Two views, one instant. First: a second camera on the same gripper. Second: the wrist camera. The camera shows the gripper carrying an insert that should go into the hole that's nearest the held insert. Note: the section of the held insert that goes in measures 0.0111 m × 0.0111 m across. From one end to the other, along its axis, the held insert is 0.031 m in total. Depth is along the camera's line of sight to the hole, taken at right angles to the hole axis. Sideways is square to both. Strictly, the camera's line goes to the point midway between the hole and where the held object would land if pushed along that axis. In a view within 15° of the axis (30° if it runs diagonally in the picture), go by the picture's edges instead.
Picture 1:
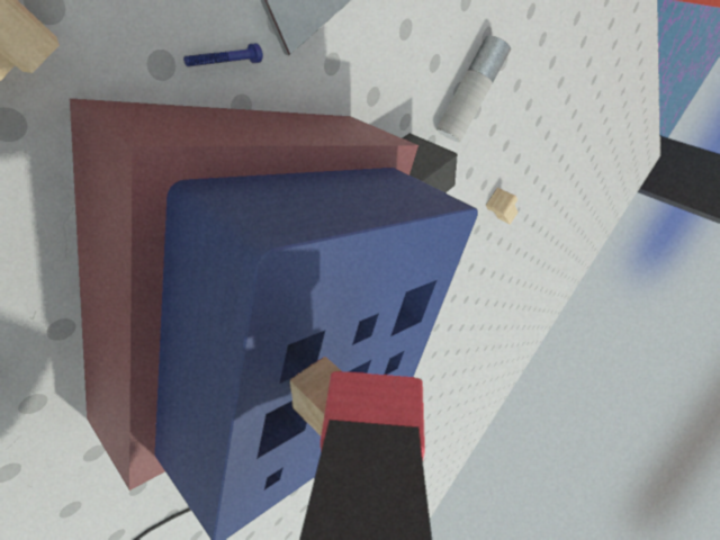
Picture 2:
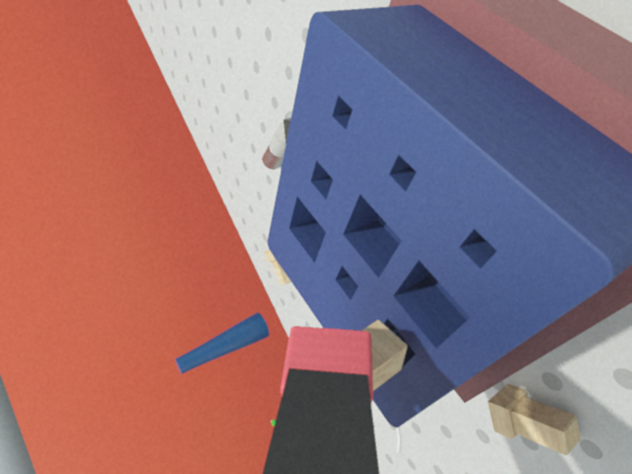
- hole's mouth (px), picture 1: [302, 356]
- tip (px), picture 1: [307, 380]
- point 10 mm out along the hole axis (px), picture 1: [329, 380]
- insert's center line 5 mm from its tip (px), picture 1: [320, 392]
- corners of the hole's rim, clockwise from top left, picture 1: [287, 344], [326, 329], [316, 366], [279, 384]
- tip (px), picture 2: [391, 343]
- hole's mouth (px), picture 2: [393, 344]
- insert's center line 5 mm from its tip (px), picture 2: [378, 352]
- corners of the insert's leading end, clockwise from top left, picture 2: [380, 321], [406, 344], [401, 365], [377, 342]
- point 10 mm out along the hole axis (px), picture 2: [368, 360]
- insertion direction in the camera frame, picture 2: [0.81, -0.33, 0.48]
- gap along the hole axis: 3.7 mm
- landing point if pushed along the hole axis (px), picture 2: [400, 337]
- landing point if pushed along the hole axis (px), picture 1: [298, 372]
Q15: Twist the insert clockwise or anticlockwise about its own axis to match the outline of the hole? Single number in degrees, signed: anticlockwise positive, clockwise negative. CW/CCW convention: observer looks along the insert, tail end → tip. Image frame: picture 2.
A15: -16
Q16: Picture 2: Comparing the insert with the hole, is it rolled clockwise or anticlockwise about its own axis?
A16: anticlockwise
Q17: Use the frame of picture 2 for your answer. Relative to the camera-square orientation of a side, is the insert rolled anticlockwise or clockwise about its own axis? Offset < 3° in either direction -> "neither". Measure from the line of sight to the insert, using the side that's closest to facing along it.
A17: anticlockwise
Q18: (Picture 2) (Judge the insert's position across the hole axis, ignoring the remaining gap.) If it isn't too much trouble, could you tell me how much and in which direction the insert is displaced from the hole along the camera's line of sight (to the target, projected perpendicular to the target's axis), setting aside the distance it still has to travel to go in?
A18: 5.1 mm toward the camera
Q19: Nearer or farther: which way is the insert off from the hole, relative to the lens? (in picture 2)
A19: Nearer
